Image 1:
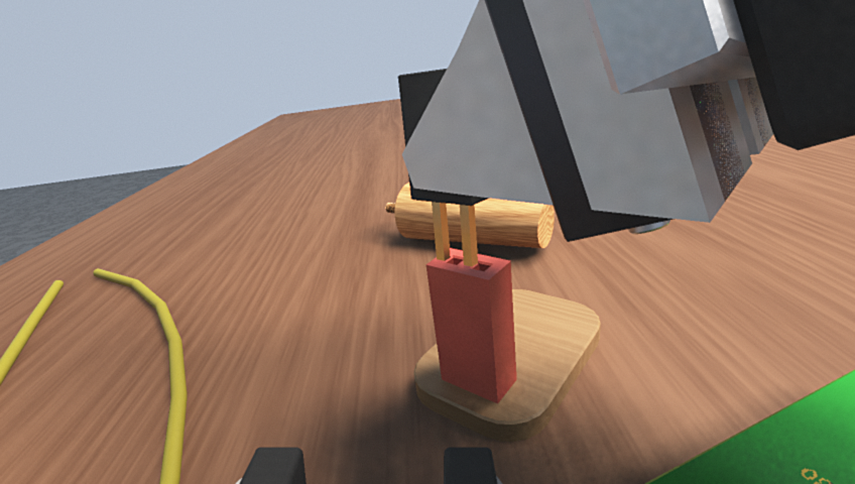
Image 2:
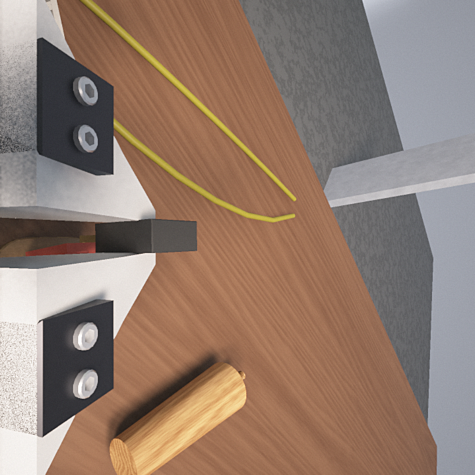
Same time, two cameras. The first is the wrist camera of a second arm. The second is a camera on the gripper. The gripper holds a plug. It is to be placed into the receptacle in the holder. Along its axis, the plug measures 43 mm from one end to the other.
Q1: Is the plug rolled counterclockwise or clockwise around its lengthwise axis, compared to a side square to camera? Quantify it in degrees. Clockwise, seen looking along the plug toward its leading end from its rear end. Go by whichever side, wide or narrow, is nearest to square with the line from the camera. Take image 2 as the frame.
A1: 2° clockwise
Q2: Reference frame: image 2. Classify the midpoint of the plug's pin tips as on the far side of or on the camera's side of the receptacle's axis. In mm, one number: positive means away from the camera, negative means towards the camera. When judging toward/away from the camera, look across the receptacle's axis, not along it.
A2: -0.6
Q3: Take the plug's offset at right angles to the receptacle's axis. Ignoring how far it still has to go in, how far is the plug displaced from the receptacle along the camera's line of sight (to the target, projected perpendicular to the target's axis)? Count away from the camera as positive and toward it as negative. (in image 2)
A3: -0.6 mm
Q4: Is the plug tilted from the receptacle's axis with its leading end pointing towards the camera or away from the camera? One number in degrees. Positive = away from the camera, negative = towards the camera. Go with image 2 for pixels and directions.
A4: -1
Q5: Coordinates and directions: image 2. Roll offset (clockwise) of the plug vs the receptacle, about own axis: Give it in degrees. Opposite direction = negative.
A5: 1
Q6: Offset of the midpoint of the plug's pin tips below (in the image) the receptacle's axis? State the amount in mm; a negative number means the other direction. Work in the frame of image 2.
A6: -6.3
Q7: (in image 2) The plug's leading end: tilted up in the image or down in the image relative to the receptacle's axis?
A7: Up
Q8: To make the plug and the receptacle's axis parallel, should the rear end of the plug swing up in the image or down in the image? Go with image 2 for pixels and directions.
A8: Up
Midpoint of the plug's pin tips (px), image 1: [456, 261]
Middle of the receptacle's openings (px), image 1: [467, 262]
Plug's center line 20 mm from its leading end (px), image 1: [450, 178]
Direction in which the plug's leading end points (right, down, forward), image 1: [0.09, 0.94, 0.32]
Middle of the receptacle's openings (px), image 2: [93, 256]
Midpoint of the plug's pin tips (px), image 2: [93, 239]
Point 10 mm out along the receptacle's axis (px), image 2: [108, 254]
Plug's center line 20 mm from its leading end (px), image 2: [127, 237]
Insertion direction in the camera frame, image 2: [-0.78, 0.11, 0.62]
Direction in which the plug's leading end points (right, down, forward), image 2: [-0.80, 0.02, 0.59]
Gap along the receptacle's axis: 3.6 mm
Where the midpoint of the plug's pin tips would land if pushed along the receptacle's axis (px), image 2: [88, 240]
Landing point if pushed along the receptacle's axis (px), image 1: [458, 274]
